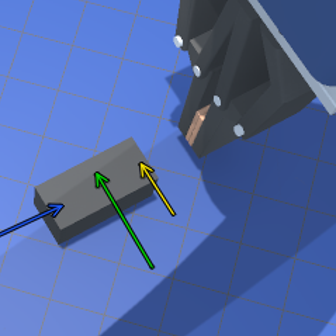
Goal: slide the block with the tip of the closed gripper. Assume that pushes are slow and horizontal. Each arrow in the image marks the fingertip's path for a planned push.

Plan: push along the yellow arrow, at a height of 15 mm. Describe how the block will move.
It slides, and turns counterclockwise by about 35° (seen from above).
